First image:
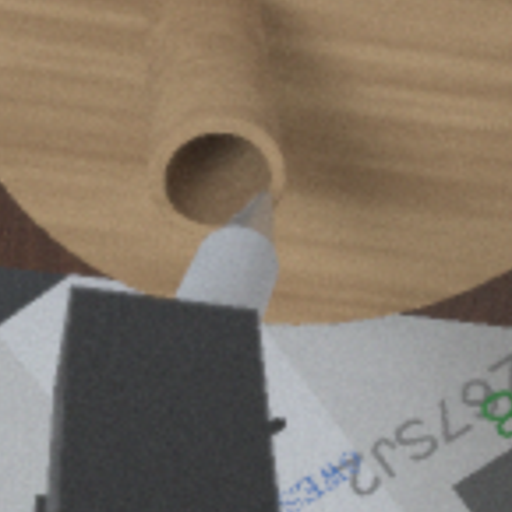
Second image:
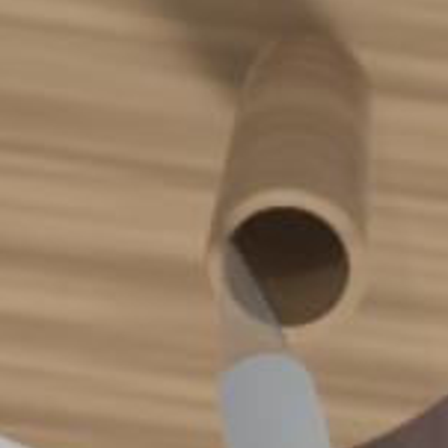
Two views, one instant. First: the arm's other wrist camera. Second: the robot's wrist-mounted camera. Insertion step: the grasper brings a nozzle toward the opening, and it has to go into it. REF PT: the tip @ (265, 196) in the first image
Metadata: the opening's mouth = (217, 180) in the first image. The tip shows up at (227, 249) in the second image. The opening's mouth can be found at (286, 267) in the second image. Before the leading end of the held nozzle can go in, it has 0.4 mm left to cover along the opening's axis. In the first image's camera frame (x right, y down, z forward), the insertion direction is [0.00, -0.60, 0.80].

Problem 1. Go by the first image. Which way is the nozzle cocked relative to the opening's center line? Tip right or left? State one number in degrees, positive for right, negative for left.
10
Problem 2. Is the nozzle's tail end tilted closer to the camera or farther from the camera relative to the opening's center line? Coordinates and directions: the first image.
Closer
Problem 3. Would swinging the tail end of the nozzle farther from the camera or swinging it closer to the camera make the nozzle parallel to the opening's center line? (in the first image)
Farther
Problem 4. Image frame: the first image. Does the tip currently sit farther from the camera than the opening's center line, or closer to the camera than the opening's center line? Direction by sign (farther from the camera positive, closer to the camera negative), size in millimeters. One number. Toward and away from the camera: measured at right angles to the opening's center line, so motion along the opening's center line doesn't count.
3
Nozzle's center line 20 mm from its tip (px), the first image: (243, 249)
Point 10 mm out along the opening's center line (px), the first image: (221, 220)
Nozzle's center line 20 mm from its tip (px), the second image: (256, 360)
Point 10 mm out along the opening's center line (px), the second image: (281, 305)
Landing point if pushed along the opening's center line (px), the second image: (227, 248)
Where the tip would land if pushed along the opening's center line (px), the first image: (265, 195)
